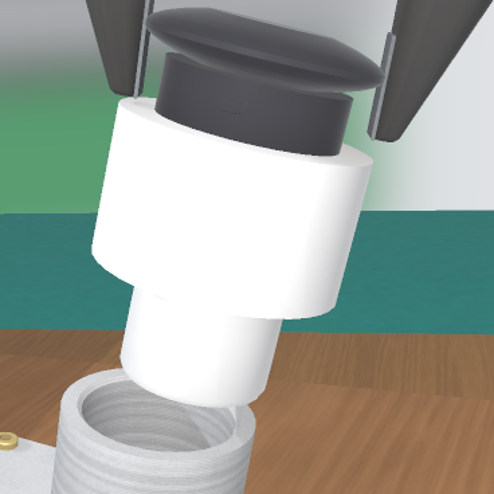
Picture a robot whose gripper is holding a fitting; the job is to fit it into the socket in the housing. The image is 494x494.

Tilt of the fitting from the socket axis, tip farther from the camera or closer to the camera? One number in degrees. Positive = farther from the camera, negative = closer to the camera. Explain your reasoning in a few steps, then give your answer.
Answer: Tip at [192, 375]
50 mm back along its center line: [244, 145]
If it were straight, that would be at [229, 143]
The difference has a component of 2.0 px farther from the camera
At about 0.98 px/mm, that's 2.0 / 0.98 = 2.0 mm
Its tail end leans asin(2.0 / 50) = 2° that way, so its tip points closer to the camera
Answer: -2
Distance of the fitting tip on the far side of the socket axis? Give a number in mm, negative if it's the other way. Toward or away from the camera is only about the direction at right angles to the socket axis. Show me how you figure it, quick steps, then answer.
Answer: Tip at [192, 375], socket at [160, 409]
Gap along the axis ≈ 10.3 mm
Pushed straight in, it lands at [185, 418]
Its miss has a component of 5.1 px closer to the camera
Scale that way ≈ 2.16 px/mm
Offset = 5.1 / 2.16 = 2.4 mm
Answer: -2.4
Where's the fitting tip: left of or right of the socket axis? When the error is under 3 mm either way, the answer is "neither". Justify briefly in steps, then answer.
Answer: Tip at [192, 375], socket at [160, 409]
Gap along the axis ≈ 10.3 mm
Pushed straight in, it lands at [185, 418]
Its miss has a component of 26.4 px right
Scale that way ≈ 4.65 px/mm
Offset = 26.4 / 4.65 = 5.7 mm
Answer: Right
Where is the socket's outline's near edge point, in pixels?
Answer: [153, 447]
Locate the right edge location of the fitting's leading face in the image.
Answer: [260, 389]
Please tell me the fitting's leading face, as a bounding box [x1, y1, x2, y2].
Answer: [122, 346, 260, 407]
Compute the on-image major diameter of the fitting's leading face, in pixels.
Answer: 141 px
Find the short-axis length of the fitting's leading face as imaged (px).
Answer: 54 px
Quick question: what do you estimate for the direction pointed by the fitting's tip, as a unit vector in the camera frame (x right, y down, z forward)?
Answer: [-0.23, 0.93, 0.28]
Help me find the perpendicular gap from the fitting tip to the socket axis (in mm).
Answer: 6.1 mm
